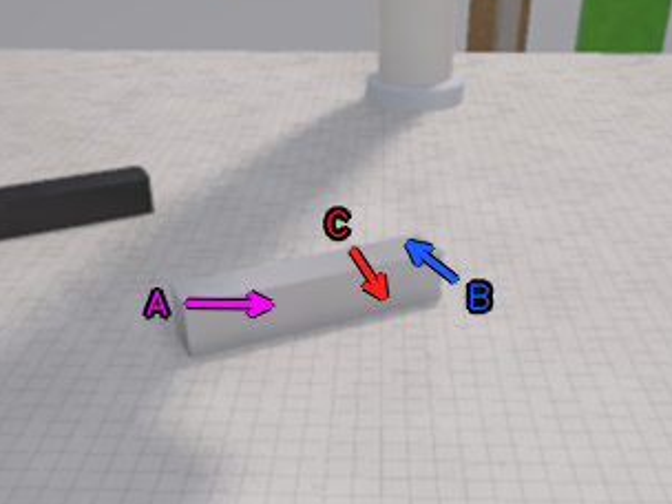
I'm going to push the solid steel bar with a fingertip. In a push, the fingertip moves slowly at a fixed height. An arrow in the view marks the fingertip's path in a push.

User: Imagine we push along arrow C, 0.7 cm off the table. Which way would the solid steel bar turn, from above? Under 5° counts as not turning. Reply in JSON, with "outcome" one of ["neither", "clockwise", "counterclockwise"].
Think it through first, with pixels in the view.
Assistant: The push goes from (353, 250) to (383, 295).
In the view, it goes mostly down.
The center of mass is at (312, 292). Projected to the push's height, it's at (312, 303).
The push's line passes right of the center of mass.
Pushing down, right of the center of mass, turns it clockwise.
Answer: {"outcome": "clockwise"}
